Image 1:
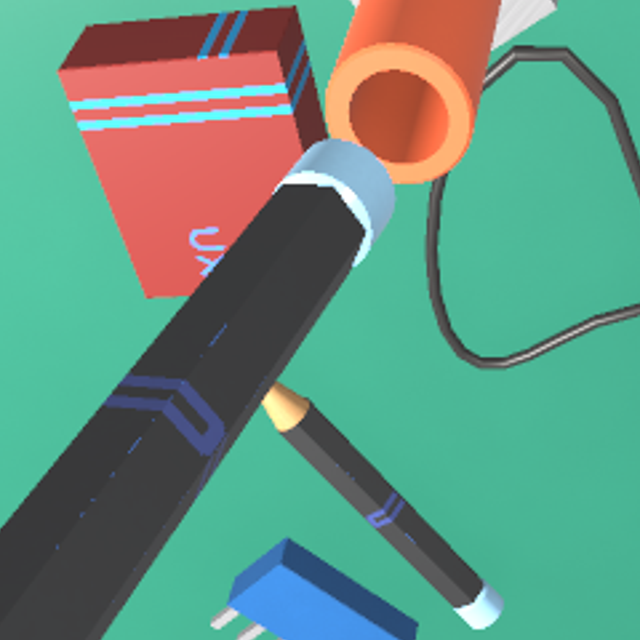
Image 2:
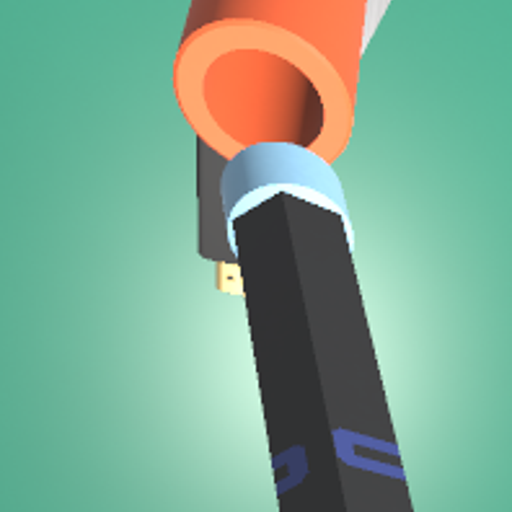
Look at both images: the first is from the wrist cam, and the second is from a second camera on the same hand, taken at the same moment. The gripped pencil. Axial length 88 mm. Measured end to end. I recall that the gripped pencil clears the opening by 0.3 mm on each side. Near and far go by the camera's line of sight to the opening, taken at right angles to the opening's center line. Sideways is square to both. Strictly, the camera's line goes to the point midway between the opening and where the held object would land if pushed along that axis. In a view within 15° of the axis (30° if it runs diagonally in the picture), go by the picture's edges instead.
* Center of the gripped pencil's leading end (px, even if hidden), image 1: (349, 184)
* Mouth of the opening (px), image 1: (398, 118)
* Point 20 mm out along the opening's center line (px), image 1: (367, 226)
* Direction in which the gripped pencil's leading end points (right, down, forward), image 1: [0.29, -0.69, 0.67]
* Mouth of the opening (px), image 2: (264, 103)
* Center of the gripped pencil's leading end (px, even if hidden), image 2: (282, 188)
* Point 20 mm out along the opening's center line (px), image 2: (242, 221)
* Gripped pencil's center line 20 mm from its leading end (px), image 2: (308, 320)
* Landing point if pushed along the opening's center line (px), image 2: (295, 105)
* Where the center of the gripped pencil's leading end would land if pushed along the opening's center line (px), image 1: (373, 107)

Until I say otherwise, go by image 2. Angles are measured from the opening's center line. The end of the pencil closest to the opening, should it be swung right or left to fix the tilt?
It should be swung right.

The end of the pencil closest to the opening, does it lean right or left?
It leans left.
